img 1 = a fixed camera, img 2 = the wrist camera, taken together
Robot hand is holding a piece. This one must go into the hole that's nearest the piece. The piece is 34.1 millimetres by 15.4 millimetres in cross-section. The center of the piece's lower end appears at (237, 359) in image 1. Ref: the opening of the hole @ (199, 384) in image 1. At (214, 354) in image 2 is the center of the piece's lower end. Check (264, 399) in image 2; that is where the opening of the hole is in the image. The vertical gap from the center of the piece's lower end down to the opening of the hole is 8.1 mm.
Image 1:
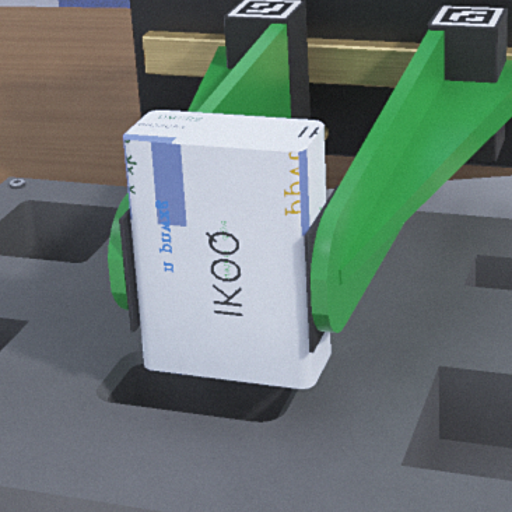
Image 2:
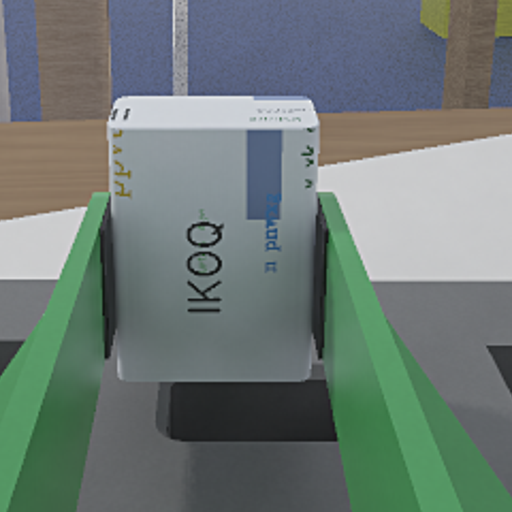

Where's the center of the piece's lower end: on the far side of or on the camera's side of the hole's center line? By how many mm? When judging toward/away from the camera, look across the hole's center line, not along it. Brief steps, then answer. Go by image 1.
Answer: Image 1: lower end at (237, 359), hole at (199, 384)
Image 2: lower end at (214, 354), hole at (264, 399)
Let g be the gap along the axis, d the offset away from image 1's camera, and s the offset to the right in image 1
s ≈ 7.7 mm
In image 1 it looks 4.1 mm out along the axis: 0.86 g + 0.52 d - 0.01 s = 4.1
In image 2 it looks 7.2 mm out along the axis: 0.78 g - 0.57 d - 0.27 s = 7.2
Solving: g = 8.0 mm, d = -5.3 mm
=> 5.3 mm to the camera's side
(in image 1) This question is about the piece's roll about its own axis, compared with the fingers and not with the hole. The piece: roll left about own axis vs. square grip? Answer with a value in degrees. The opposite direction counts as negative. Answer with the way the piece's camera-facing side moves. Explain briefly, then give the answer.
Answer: Across its lower end, its midline runs from (155, 349) to (323, 369)
Square in the fingers, that would run from (155, 349) to (323, 369)
So it's rolled about 0°
=> 0
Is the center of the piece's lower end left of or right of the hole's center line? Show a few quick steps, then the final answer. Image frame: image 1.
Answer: Lower end at (237, 359), hole at (199, 384)
Gap along the axis ≈ 8.1 mm
Pushed straight in, it lands at (240, 395)
Its miss has a component of 39.3 px right
Scale that way ≈ 5.1 px/mm
Offset = 39.3 / 5.1 = 7.7 mm
=> Right
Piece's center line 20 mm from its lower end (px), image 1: (231, 266)
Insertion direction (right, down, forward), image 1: [0.04, 0.92, 0.39]
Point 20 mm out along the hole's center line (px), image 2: (266, 304)
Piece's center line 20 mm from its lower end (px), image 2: (214, 256)
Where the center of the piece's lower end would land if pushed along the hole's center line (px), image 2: (214, 391)
